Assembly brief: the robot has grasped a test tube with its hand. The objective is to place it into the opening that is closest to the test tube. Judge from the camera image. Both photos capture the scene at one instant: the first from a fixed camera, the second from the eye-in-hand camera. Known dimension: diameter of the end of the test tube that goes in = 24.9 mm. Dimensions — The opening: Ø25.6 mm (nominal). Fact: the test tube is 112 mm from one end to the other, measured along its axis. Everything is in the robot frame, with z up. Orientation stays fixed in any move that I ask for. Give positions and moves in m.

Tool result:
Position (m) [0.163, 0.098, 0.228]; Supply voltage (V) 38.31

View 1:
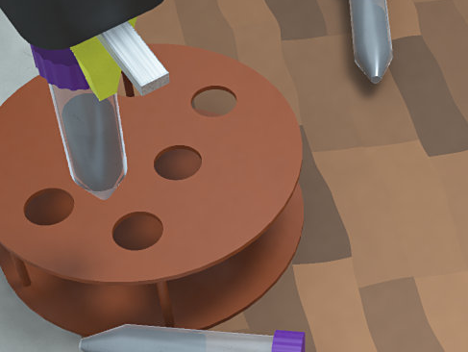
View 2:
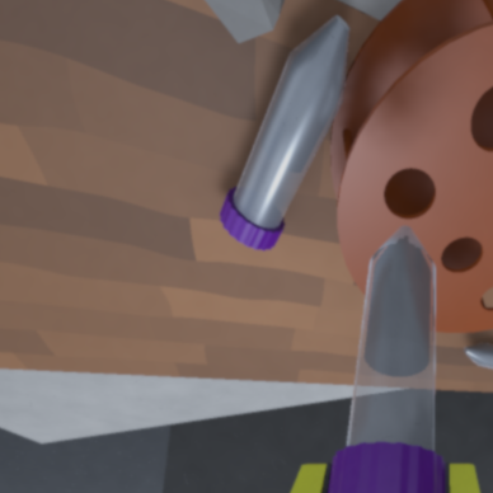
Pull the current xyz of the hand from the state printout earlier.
[0.163, 0.098, 0.228]
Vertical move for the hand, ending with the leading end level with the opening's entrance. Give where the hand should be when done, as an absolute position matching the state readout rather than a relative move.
[0.163, 0.098, 0.184]
